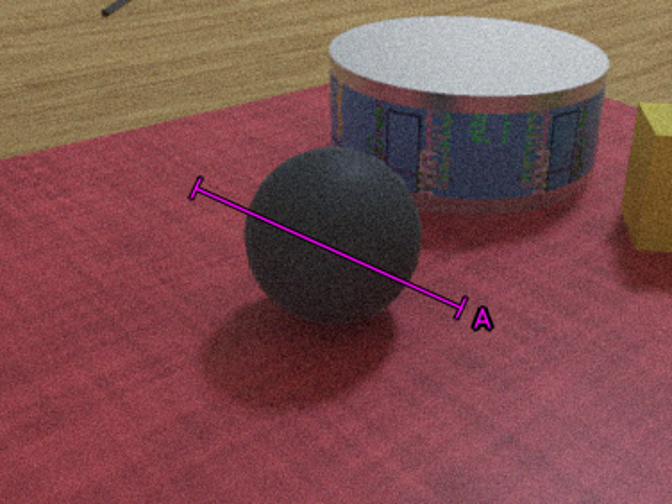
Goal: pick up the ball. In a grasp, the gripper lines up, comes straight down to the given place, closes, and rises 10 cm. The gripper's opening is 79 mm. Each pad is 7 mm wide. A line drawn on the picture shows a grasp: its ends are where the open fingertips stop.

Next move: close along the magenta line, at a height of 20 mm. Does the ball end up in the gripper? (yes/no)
yes
